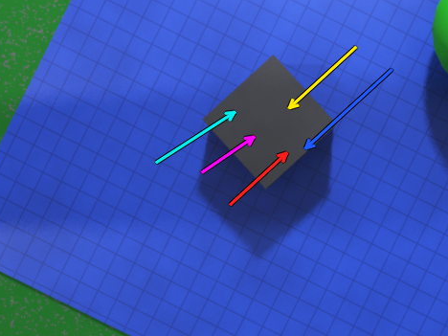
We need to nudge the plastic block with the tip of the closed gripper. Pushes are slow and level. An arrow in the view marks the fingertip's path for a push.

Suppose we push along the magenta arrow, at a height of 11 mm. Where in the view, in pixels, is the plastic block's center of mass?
[270, 123]

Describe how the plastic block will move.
It slides along with almost no turn.
